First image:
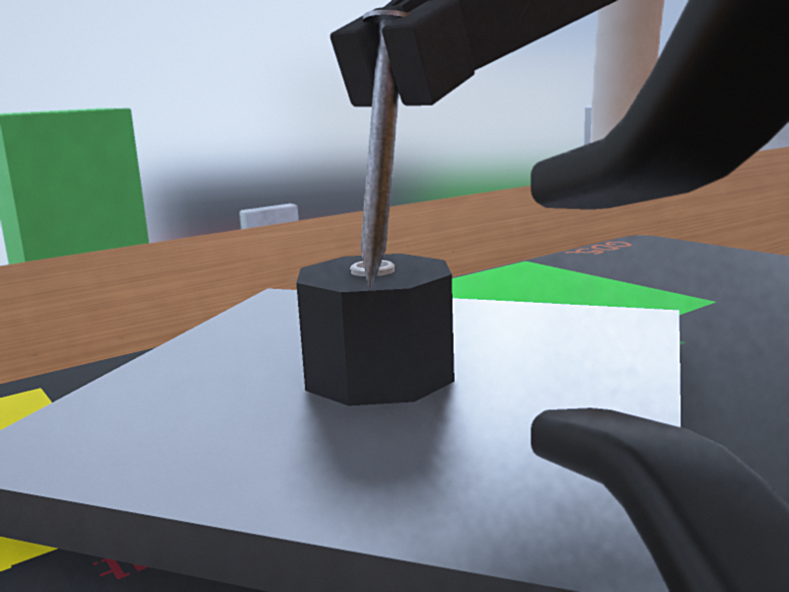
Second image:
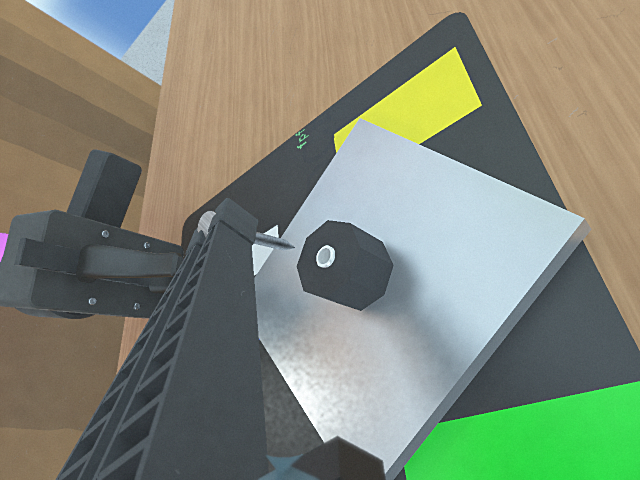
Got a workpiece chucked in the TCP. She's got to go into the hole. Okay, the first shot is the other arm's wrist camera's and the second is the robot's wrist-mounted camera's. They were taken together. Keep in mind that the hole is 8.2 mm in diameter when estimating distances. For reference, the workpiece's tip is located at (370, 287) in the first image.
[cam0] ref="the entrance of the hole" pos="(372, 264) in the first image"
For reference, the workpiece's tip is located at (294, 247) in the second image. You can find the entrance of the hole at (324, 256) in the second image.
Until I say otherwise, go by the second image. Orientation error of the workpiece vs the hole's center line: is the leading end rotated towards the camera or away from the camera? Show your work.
Leading end at (294, 247)
50 mm back along its center line: (223, 229)
If it were straight, that would be at (215, 212)
The difference has a component of 11.8 px towards the camera
At about 1.14 px/mm, that's 11.8 / 1.14 = 10.4 mm
Its rear end leans asin(10.4 / 50) = 12° that way, so its leading end points away from the camera
Answer: Away
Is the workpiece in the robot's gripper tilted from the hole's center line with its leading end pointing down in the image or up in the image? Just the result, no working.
Up
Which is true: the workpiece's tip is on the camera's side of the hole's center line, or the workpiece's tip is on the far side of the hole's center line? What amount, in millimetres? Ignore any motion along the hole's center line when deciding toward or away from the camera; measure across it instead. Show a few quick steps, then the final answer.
The second image: leading end at (294, 247), hole at (324, 256)
The first image: leading end at (370, 287), hole at (372, 264)
Let g be the gap along the axis, d the offset away from the second image's camera, and s the offset downward in the second image
s ≈ 2.4 mm
In the second image it looks 16.2 mm out along the axis: 0.72 g + 0.69 d - 0.01 s = 16.2
In the first image it looks -5.0 mm out along the axis: 0.97 g - 0.23 d - 0.03 s = -5.0
Solving: g = 0.4 mm, d = 23.1 mm
Answer: 23.1 mm to the far side
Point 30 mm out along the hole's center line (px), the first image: (365, 144)
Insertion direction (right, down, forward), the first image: [0.04, 0.96, 0.27]
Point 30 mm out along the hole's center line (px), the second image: (279, 235)
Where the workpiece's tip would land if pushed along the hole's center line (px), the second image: (294, 247)
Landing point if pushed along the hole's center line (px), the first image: (370, 288)
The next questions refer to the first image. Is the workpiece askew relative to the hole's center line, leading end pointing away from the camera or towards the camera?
Towards
